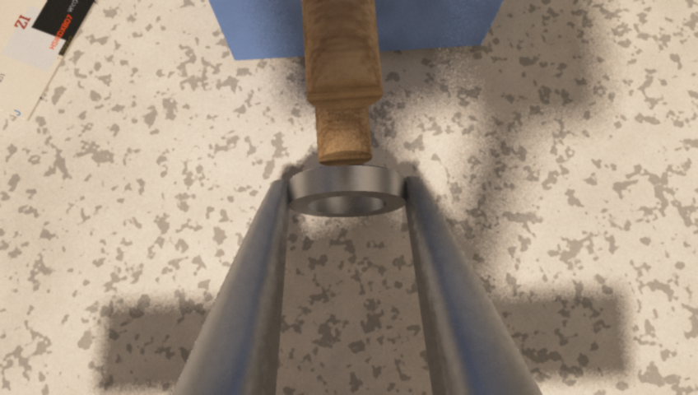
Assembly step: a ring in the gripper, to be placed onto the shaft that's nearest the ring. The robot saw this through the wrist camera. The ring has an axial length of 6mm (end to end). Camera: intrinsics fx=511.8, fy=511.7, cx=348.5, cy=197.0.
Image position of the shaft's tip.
[345, 159]
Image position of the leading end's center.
[346, 181]
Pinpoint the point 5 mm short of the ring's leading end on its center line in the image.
[347, 201]
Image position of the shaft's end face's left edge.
[318, 161]
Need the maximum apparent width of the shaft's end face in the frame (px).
54
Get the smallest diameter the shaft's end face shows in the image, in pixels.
16
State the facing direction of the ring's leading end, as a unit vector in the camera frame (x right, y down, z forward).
[-0.03, -0.97, 0.24]
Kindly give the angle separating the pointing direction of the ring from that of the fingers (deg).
35
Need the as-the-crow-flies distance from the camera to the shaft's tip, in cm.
12.2 cm
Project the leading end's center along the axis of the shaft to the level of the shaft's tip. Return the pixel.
[345, 167]
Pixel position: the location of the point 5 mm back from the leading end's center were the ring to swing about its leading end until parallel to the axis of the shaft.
[348, 201]
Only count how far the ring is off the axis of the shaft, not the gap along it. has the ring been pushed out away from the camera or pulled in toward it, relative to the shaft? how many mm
pushed out away from the camera, 7 mm
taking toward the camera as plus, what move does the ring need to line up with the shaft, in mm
+7 mm
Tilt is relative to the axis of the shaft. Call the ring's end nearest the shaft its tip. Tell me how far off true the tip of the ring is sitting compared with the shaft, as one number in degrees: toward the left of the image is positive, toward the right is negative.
-2°
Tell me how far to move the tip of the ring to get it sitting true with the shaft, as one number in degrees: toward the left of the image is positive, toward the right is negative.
2°
